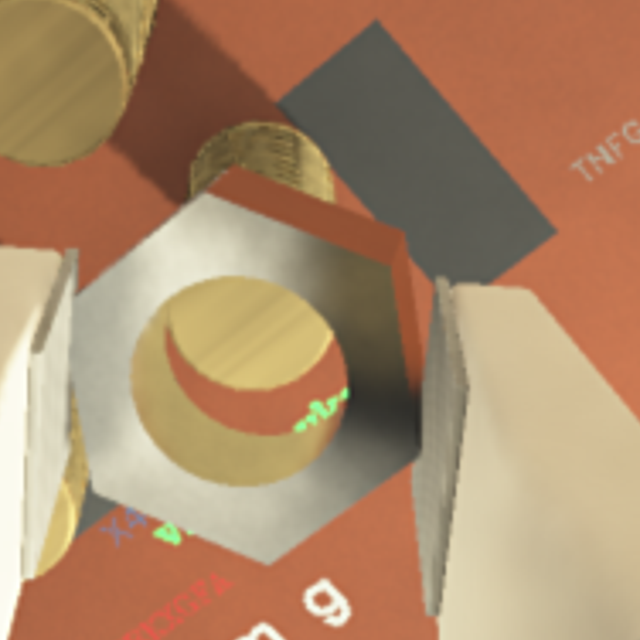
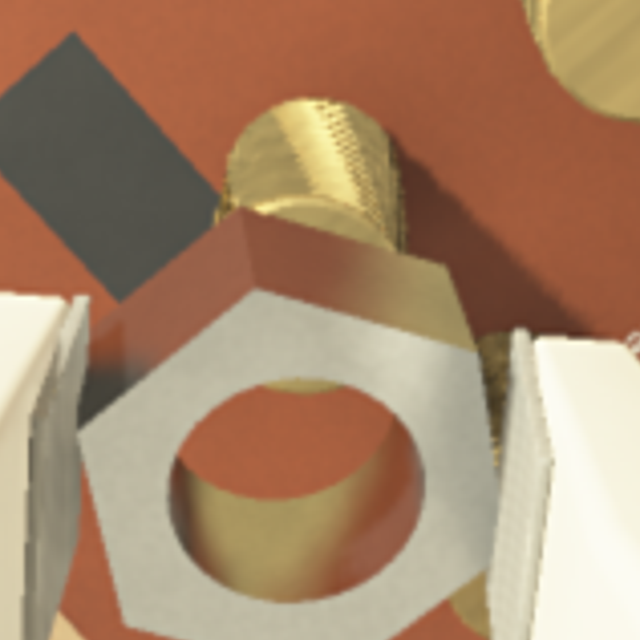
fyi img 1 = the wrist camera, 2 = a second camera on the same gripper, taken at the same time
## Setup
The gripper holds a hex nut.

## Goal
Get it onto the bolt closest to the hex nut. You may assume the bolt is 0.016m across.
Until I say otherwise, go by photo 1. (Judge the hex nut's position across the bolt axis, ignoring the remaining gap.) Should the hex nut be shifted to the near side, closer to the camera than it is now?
No
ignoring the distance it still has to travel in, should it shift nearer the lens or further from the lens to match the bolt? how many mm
further from the lens, 3 mm
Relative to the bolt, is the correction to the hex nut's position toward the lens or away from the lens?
Away from the lens
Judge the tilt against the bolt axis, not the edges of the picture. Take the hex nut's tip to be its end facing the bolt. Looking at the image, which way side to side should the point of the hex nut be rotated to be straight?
Left
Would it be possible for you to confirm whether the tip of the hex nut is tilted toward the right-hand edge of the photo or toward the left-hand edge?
It is tilted toward the right-hand edge.
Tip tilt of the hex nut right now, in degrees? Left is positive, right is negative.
-7.5°
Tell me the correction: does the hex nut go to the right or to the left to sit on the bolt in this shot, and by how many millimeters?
To the left, 1 millimeter
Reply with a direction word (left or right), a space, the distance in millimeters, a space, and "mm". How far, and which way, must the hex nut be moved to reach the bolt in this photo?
left 1 mm
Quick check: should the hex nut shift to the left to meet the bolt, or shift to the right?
It should shift to the left.
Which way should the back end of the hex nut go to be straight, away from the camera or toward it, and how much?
Away from the camera, 7.6 degrees.
